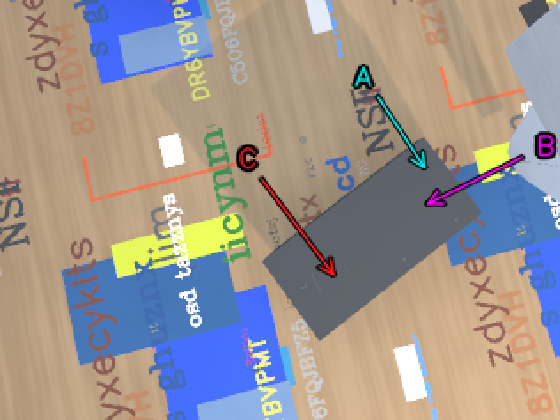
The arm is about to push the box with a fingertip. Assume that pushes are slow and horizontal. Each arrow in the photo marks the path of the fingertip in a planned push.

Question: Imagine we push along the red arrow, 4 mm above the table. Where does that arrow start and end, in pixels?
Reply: From [261, 179] to [333, 274]

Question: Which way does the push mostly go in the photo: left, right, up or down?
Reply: down

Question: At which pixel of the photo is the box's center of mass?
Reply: [371, 232]

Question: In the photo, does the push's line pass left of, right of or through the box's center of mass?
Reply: Left of it

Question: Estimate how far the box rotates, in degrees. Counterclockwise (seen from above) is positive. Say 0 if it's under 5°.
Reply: 41
